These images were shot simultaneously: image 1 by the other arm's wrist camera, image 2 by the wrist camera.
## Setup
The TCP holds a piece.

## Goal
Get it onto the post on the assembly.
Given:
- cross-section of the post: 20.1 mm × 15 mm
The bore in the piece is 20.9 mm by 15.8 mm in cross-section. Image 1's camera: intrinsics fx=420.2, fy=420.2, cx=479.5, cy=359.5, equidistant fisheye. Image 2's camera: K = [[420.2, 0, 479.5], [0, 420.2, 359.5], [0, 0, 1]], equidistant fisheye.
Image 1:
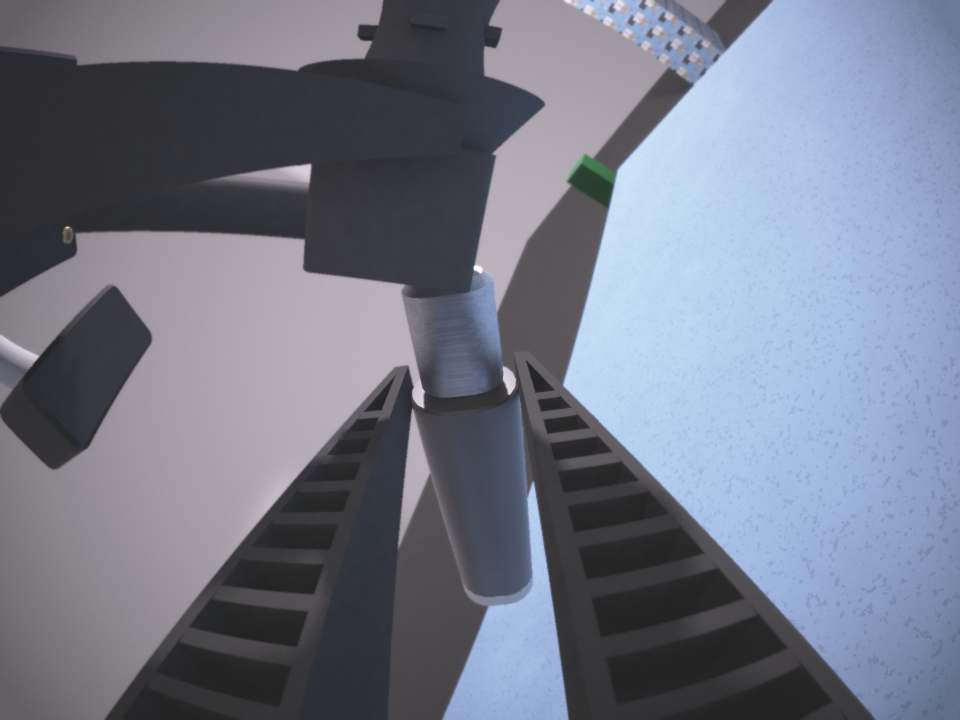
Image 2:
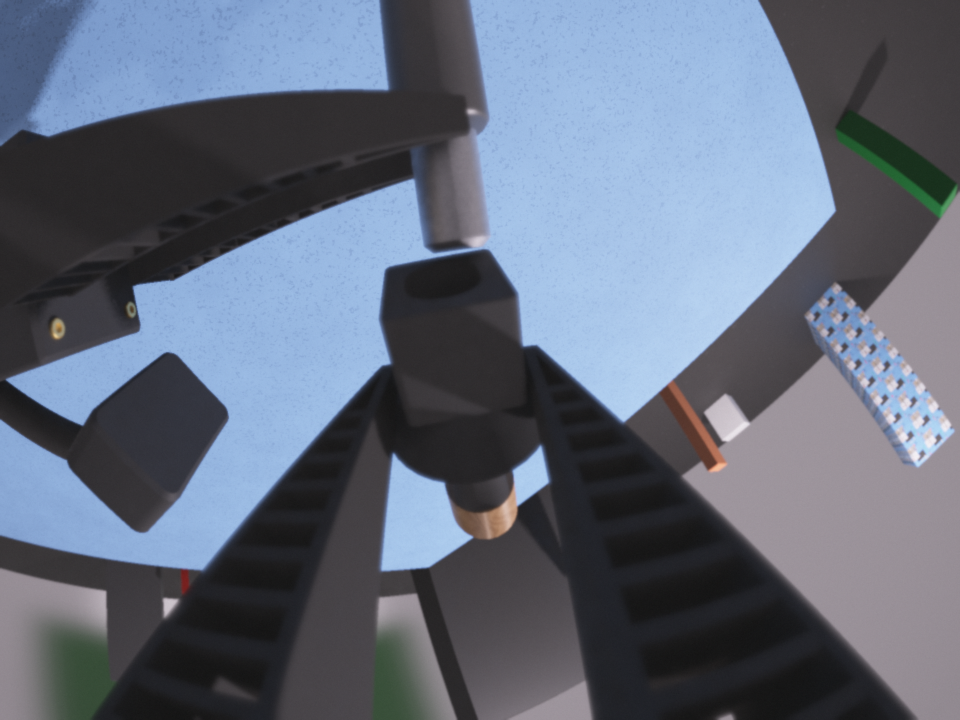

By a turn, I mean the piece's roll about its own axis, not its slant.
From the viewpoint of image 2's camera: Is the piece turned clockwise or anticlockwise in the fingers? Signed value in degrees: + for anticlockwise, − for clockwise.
+7
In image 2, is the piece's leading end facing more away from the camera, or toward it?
toward
